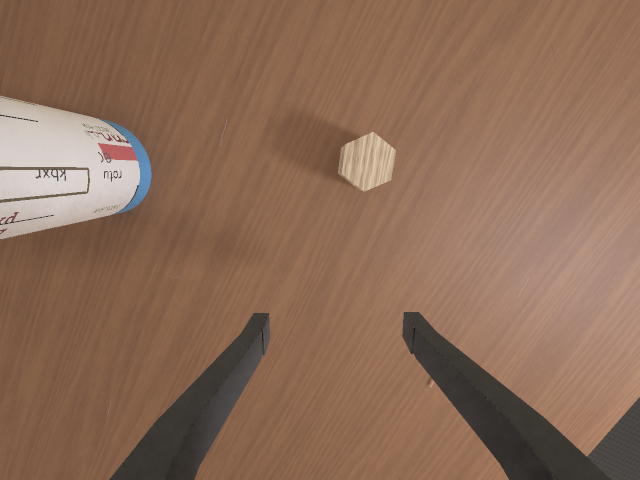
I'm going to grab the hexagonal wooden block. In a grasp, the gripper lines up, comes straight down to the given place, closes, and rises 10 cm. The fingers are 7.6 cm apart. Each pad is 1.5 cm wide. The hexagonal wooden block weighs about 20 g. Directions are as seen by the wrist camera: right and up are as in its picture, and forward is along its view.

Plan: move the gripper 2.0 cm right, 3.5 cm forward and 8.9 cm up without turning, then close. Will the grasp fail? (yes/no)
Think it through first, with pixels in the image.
Open fingertips: (306, 180) and (417, 180)
Their height above the table: 2.2 cm
Way in: clear.
The fingers overlap it by 1.6 cm from their tips.
Width at the pads: 3.1 cm
Once gripped, the pads press on it head-on.
Weight: about 20 g
Center of mass: (364, 162), 1.1 cm horizontally from the middle of where it's gripped
The pads can hold that.
Answer: no
